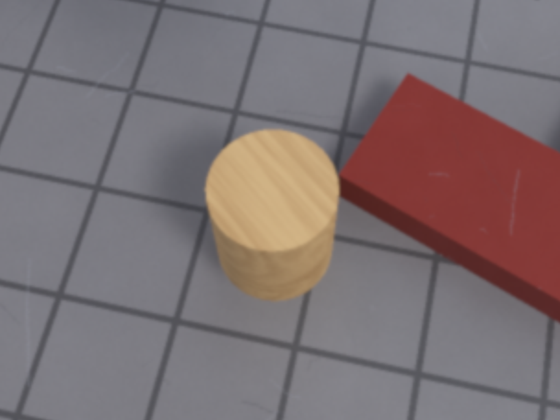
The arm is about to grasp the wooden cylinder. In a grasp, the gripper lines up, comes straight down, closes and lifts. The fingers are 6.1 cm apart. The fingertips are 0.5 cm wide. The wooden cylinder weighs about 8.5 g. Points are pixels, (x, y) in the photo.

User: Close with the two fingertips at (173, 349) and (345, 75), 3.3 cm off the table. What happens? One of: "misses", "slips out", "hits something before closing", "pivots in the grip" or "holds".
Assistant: misses
